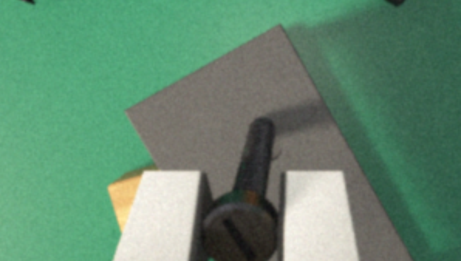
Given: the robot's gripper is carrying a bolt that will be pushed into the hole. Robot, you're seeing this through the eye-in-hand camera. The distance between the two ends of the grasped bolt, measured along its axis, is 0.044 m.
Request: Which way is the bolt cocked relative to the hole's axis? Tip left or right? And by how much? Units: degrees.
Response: 4° right
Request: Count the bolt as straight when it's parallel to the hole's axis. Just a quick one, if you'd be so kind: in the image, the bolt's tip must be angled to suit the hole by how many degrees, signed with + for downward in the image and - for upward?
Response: +15°
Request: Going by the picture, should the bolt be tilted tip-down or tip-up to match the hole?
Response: tip-down
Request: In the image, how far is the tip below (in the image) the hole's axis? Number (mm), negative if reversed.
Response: -4
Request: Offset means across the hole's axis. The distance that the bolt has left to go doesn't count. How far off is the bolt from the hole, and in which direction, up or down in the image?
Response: 4 mm up
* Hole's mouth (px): [267, 147]
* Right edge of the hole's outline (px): [282, 147]
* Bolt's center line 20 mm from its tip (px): [254, 168]
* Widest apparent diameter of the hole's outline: 29 px
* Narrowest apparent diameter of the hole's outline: 29 px
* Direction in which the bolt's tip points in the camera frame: [0.00, -0.32, 0.95]
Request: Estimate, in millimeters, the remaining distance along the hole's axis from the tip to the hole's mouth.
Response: Unclear from nearly end-on: probably 0 to 8 mm. A side view would settle it.
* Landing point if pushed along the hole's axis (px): [262, 128]
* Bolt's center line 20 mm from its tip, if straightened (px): [261, 141]
